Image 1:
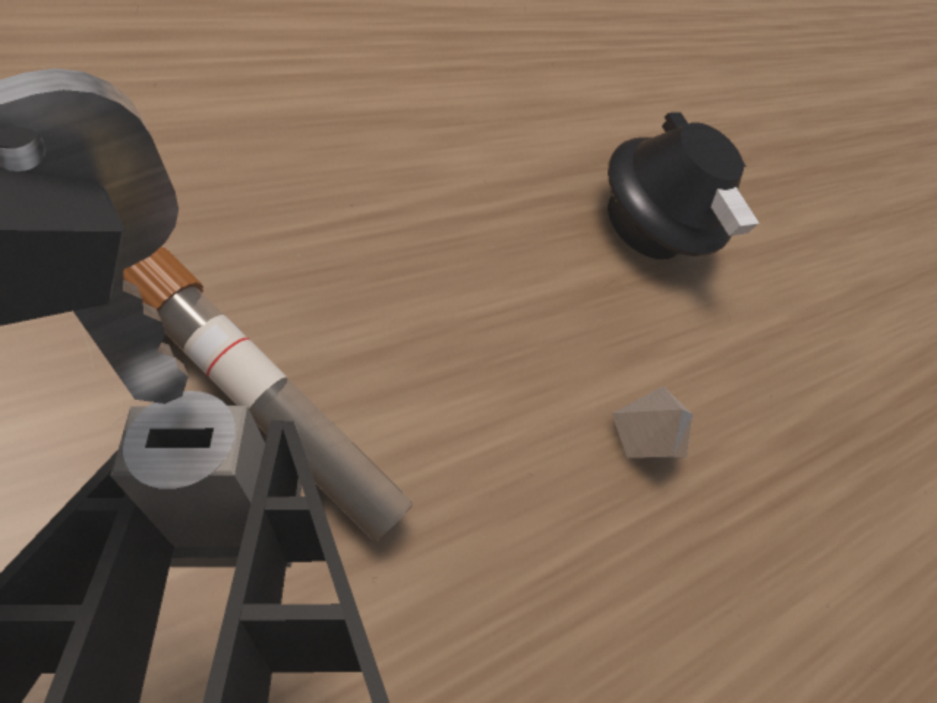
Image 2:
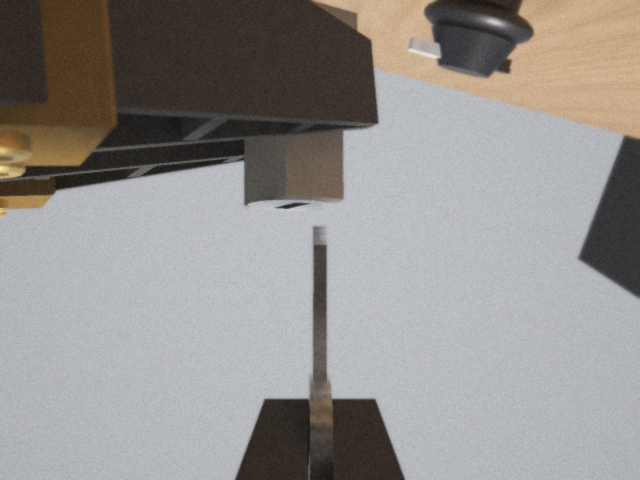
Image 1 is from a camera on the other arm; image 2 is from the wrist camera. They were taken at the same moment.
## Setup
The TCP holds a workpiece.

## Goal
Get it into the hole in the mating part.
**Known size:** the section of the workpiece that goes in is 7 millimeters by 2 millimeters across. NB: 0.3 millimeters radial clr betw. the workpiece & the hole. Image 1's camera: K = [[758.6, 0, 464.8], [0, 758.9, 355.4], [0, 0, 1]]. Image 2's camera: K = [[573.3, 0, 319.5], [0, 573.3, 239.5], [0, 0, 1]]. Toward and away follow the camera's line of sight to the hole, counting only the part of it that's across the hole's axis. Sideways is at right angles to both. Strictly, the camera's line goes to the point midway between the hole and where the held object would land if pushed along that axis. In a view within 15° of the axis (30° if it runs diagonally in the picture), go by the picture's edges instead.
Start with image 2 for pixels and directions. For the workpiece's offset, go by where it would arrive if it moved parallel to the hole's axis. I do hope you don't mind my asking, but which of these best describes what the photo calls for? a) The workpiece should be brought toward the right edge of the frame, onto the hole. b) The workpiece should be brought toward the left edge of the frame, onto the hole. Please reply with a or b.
b
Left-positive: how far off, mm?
-4.2 mm
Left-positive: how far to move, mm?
4.2 mm
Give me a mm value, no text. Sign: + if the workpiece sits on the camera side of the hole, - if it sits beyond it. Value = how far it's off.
-1.2
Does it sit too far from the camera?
Yes.
